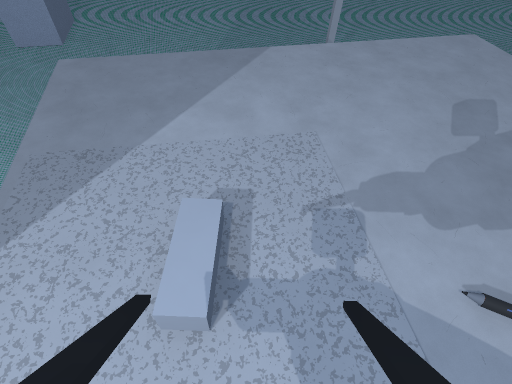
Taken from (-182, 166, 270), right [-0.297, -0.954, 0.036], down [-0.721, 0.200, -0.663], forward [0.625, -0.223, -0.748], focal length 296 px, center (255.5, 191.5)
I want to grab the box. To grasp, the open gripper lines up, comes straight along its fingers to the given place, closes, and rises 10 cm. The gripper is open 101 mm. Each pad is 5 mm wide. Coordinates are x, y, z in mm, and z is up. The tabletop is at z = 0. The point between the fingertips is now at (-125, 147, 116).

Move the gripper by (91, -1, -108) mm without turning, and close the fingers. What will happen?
It's held firmly, and lifts cleanly.

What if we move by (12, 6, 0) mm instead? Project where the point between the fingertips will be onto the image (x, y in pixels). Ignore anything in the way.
(230, 282)

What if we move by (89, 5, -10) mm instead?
(206, 193)

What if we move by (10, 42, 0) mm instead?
(164, 306)

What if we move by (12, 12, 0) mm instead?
(219, 285)

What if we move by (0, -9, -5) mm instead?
(263, 300)

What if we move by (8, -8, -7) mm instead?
(257, 287)

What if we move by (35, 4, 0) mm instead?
(224, 247)

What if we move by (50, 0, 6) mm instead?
(224, 219)
